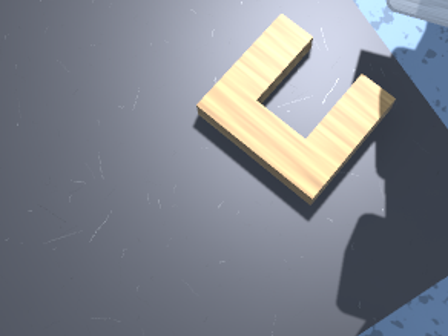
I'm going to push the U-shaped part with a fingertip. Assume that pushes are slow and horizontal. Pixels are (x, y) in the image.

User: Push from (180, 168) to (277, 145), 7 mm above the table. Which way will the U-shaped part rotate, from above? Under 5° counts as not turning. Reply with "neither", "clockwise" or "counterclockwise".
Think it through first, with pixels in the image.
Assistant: In the image, it goes mostly right.
The center of mass is at (290, 112).
The push's line passes below the center of mass.
Pushing right, below the center of mass, turns it counterclockwise.
Answer: counterclockwise
